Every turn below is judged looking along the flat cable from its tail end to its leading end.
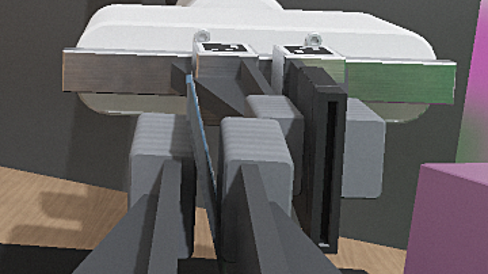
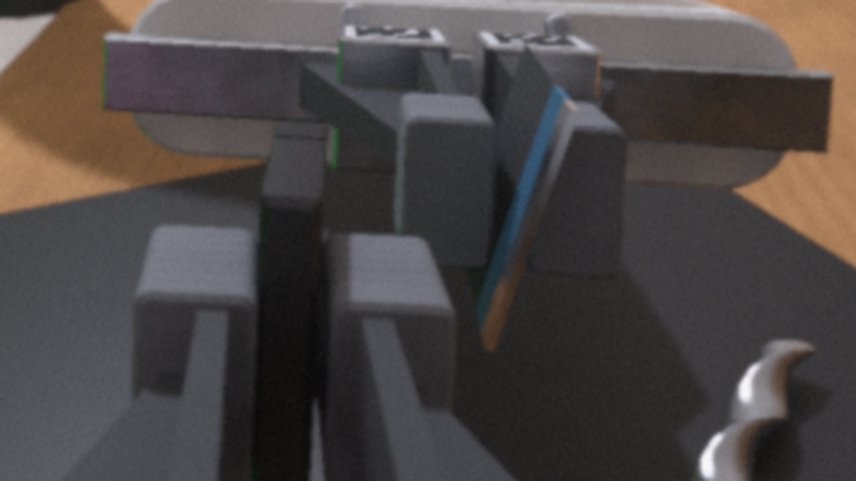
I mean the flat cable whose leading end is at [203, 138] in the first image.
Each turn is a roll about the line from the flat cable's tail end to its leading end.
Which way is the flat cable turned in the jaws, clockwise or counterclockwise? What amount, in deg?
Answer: 14° counterclockwise
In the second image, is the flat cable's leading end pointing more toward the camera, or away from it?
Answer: Toward
